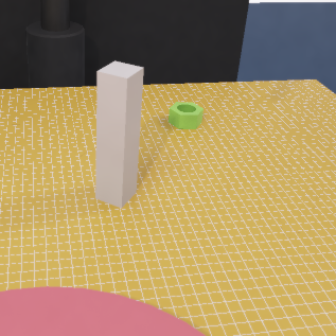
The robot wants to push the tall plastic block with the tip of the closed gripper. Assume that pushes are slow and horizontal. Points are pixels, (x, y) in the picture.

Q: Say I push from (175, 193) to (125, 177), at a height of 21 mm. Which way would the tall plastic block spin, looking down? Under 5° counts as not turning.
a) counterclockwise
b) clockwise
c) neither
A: c
